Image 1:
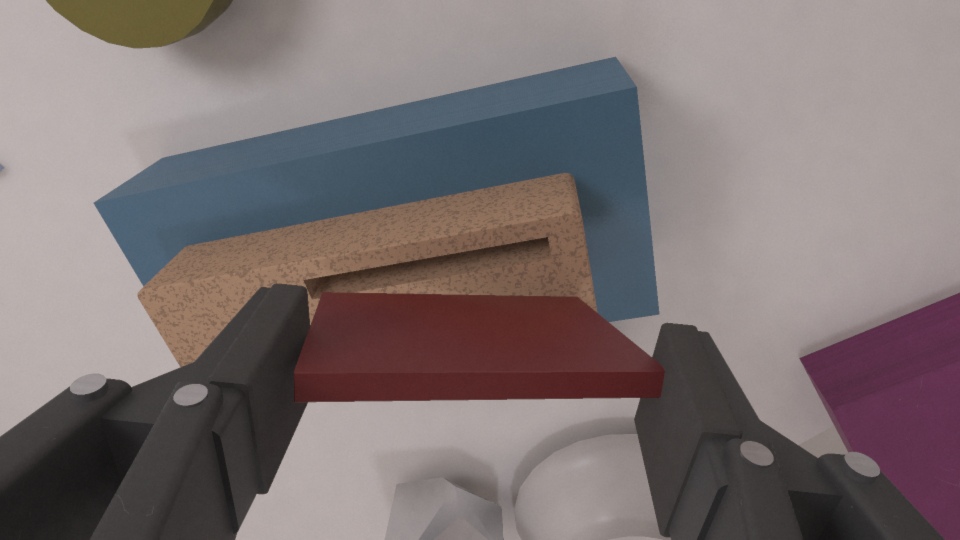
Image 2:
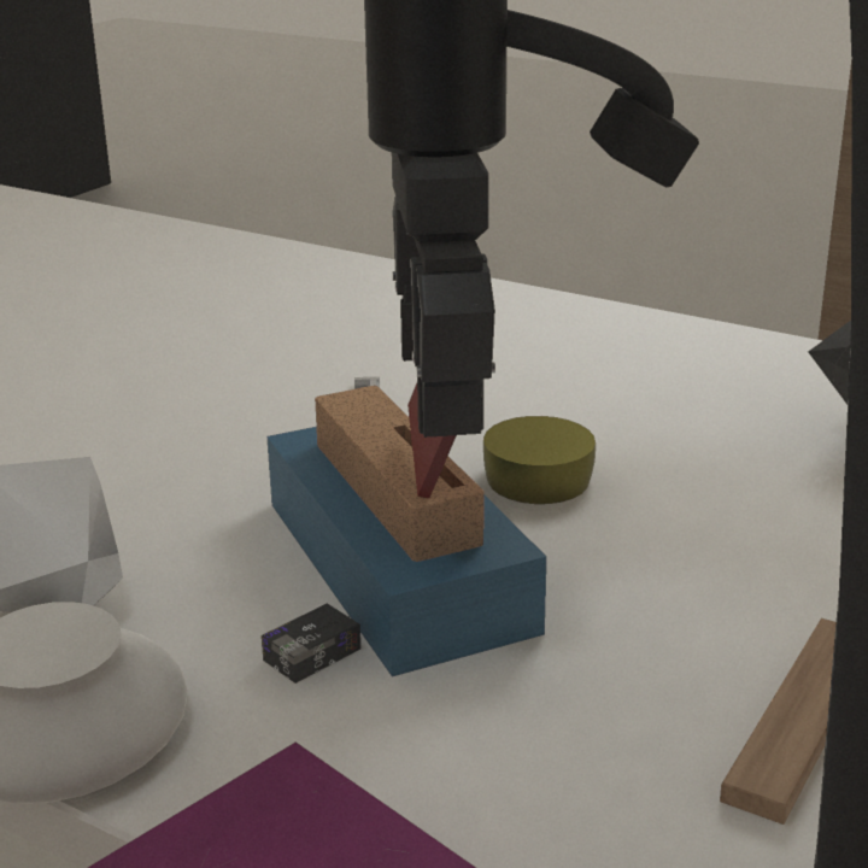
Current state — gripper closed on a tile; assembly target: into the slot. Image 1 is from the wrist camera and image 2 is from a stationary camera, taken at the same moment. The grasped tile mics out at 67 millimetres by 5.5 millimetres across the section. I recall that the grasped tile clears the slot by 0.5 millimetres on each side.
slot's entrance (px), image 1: (424, 269)
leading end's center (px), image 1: (454, 304)
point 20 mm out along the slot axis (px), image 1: (412, 311)
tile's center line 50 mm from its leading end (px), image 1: (488, 380)
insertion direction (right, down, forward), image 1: [0.06, -0.51, 0.86]
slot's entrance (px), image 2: (427, 455)
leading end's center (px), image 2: (417, 450)
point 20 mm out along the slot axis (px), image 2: (426, 416)
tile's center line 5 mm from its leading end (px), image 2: (421, 441)
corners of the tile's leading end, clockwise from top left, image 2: (407, 405), (418, 407), (429, 499), (417, 496)
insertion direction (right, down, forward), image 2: [0.01, 0.90, 0.44]
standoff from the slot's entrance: 7.5 mm
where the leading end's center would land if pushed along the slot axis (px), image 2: (418, 464)
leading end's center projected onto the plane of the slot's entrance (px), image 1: (456, 289)
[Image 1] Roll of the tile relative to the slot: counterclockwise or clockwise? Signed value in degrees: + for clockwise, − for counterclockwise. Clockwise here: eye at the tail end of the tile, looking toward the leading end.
18
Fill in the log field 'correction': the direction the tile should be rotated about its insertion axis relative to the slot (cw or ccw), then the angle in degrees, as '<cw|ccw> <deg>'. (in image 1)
ccw 18
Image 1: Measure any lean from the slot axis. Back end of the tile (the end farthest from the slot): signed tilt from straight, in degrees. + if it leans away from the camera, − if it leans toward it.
-20°
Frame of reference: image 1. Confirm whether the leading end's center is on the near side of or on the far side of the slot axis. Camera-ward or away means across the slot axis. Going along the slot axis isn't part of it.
far side
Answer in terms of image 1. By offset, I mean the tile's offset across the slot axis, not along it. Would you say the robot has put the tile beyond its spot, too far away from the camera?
Yes
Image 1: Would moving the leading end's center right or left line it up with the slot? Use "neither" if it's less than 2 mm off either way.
left
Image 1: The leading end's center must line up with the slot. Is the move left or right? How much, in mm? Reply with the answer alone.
left, 9.7 mm
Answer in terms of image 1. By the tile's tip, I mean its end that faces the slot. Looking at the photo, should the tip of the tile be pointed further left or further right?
It should be pointed further right.
